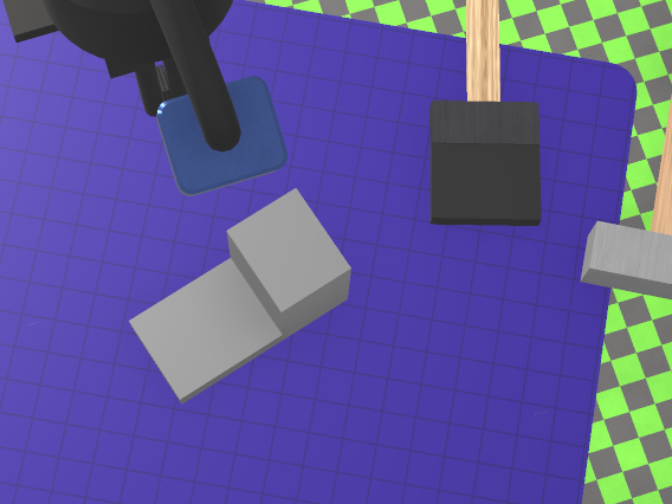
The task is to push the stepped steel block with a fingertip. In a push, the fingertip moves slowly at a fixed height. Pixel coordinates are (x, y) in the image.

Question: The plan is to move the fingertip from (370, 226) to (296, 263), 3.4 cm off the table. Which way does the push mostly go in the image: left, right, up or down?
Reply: left

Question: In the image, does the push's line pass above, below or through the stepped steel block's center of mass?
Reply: Through it

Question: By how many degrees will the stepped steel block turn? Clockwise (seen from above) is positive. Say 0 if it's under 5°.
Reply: 0
